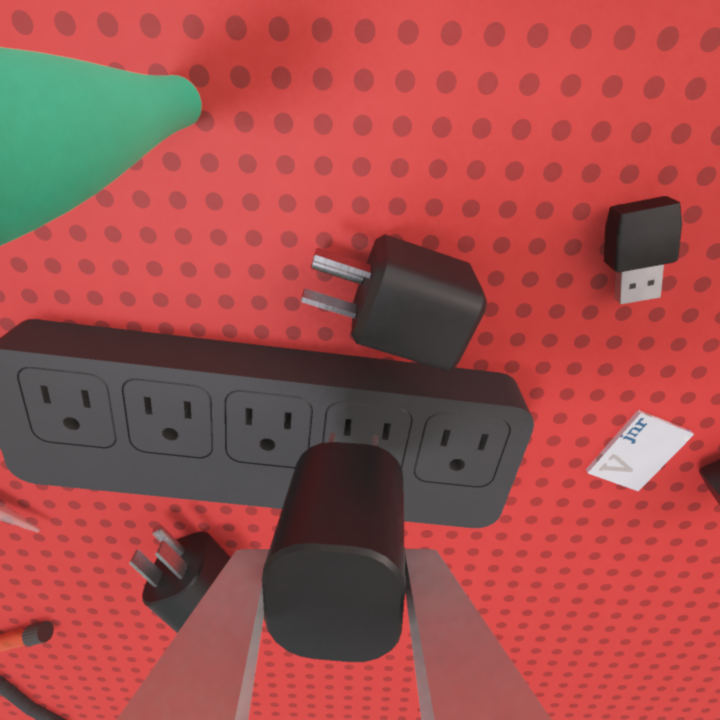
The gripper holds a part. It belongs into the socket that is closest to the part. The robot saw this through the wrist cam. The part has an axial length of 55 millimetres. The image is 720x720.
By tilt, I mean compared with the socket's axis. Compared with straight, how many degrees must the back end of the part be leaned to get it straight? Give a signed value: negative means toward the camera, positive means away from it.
+8°
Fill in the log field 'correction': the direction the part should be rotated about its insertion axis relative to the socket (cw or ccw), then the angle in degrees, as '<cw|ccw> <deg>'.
cw 6
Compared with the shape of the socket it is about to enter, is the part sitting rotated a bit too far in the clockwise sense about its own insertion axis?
No
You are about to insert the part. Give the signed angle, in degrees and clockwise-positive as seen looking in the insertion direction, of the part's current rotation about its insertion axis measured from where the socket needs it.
-6°
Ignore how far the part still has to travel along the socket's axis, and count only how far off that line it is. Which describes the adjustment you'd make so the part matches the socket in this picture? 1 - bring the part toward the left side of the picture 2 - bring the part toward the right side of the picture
2
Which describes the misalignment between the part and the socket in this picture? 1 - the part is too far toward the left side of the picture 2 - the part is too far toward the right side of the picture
1
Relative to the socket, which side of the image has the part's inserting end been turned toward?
Right
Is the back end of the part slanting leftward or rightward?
It slants leftward.
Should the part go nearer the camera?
No
